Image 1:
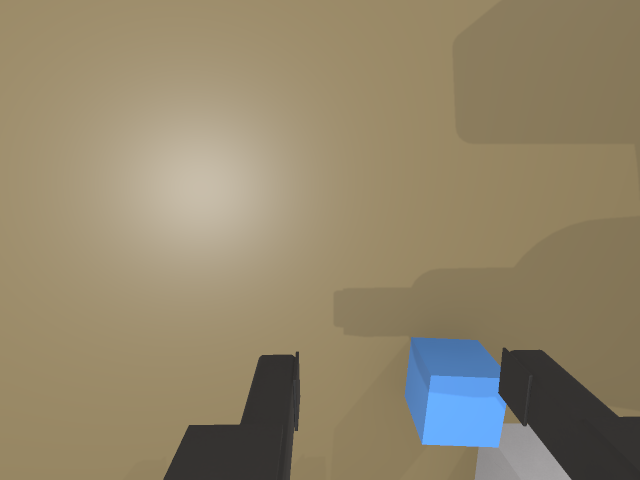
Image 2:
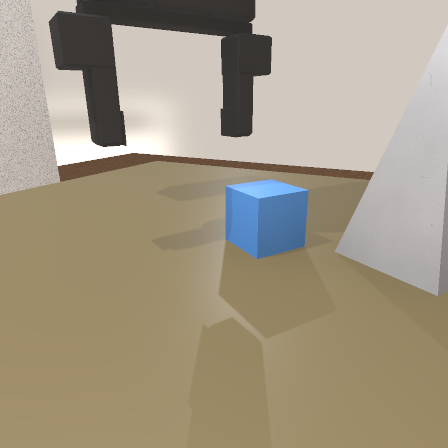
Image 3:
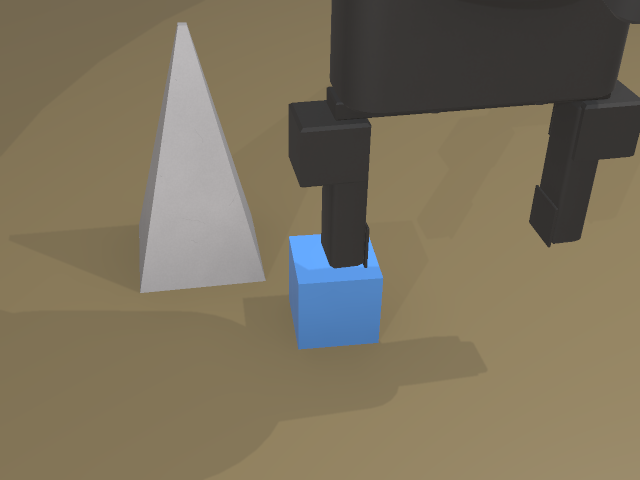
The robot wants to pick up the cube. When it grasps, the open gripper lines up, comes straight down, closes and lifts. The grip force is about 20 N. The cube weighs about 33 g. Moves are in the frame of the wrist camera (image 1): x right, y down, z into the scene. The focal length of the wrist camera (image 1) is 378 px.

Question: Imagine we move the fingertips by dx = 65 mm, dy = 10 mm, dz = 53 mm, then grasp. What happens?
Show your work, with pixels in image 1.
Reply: Open fingertips: (442, 355) and (583, 353)
Their height above the table: 10 mm
Way in: a finger hits the cube at (456, 401).
Answer: A finger hits the cube on the way in.
